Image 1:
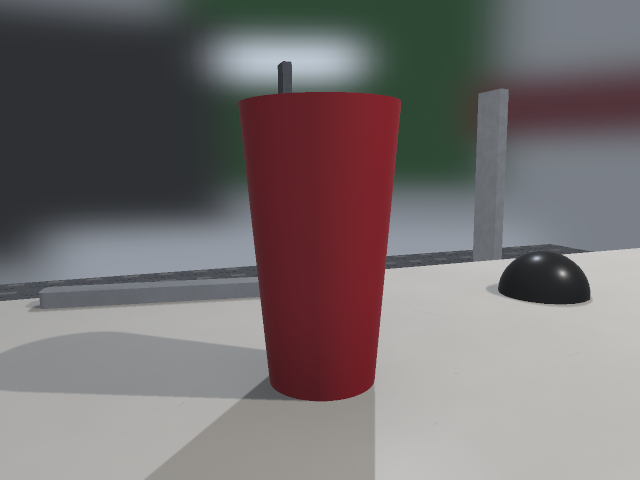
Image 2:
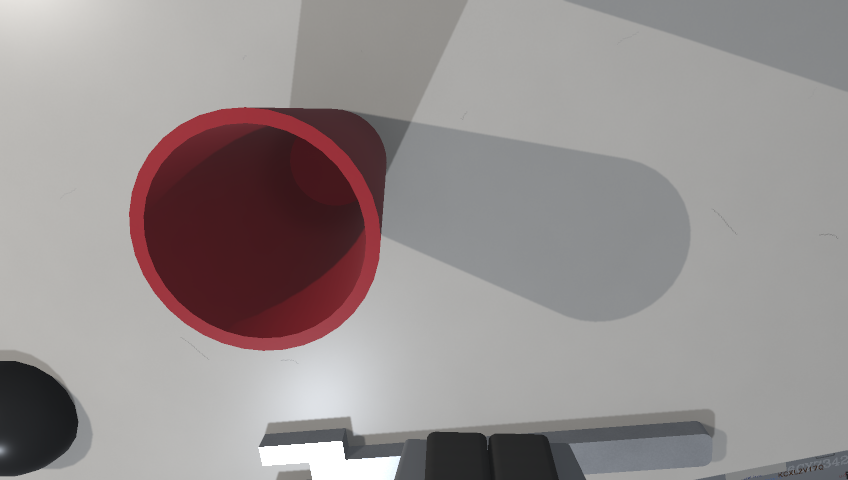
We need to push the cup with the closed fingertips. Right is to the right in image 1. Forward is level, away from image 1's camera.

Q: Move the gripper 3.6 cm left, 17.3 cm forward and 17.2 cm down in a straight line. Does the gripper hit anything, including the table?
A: No
